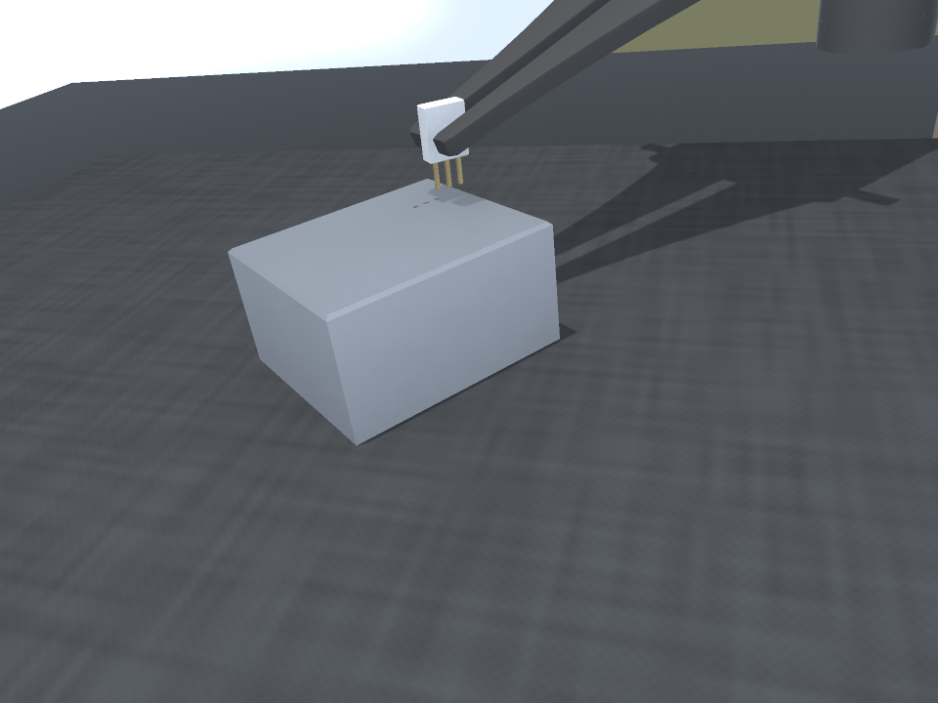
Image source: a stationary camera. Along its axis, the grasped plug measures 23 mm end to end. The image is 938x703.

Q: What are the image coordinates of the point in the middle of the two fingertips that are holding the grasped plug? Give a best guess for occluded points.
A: [429, 144]
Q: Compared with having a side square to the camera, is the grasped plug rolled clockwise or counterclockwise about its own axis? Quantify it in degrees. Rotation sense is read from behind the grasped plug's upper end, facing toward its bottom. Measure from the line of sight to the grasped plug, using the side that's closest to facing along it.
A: 25 degrees counterclockwise
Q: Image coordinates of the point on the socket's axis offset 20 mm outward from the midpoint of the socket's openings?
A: [415, 129]
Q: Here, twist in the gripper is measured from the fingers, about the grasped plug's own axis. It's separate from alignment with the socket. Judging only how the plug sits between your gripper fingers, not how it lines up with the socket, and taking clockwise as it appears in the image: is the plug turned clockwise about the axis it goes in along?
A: Yes
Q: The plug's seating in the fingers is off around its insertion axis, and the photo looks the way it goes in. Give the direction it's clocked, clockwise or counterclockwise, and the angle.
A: clockwise, 8°
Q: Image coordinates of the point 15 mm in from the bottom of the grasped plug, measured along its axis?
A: [443, 131]
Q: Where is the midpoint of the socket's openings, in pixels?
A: [426, 202]
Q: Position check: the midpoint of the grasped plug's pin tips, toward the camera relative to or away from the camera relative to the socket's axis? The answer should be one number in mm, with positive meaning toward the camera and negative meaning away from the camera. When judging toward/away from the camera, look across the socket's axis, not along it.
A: -1.0
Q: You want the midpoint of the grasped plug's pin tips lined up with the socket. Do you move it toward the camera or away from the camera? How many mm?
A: 1.0 mm toward
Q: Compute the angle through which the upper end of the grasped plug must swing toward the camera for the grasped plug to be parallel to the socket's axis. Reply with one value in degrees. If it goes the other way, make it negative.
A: +1
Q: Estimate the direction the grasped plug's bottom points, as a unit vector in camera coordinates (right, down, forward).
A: [0.09, 0.85, 0.51]
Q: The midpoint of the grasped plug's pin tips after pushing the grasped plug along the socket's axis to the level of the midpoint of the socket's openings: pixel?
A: [450, 197]
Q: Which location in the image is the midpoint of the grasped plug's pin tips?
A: [449, 186]
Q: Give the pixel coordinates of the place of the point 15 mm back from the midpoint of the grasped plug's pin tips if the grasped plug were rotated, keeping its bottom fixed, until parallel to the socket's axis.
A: [442, 131]
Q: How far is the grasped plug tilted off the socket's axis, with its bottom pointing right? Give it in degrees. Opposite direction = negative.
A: -1
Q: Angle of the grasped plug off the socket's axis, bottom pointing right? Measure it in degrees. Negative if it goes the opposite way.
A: -1
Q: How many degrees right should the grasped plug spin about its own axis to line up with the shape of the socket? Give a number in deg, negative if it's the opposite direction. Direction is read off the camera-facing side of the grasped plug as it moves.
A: +9
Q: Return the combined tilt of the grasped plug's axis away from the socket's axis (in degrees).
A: 2
